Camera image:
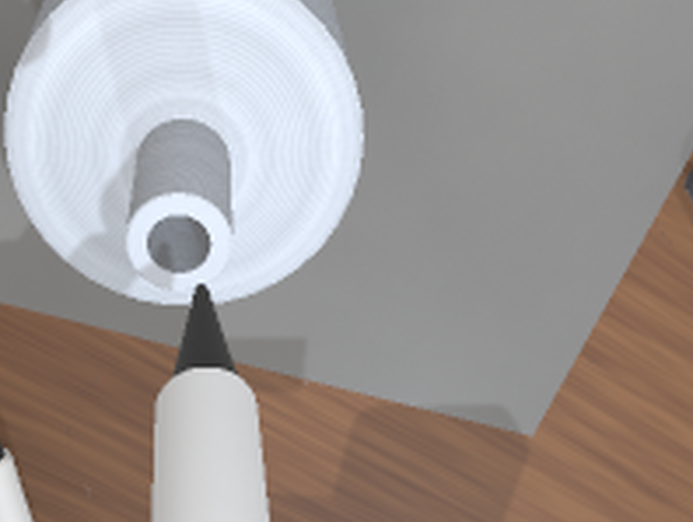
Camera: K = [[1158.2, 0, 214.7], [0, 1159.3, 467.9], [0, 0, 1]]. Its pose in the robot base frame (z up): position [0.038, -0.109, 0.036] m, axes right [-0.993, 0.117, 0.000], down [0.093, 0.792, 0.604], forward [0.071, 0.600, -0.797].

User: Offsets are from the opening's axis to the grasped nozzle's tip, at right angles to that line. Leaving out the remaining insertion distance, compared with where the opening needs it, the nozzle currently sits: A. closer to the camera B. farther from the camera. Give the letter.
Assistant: A

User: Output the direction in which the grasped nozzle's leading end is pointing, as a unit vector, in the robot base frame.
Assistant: [0.03, 0.04, -1.00]

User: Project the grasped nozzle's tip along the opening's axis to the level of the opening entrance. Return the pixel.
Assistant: (202, 216)

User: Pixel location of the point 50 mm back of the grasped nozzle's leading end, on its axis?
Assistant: (209, 499)

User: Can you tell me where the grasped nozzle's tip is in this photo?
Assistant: (201, 289)

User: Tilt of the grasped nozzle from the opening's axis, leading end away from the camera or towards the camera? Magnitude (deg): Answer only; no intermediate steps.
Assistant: away, 2 deg

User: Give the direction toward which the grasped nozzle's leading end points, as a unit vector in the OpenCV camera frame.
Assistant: [-0.03, -0.57, 0.82]

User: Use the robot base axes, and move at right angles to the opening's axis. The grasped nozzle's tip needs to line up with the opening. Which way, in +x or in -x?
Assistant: +x

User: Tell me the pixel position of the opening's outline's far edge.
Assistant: (178, 273)

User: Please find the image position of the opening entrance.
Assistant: (178, 244)

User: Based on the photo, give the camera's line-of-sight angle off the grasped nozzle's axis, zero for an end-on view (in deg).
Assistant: 26 deg
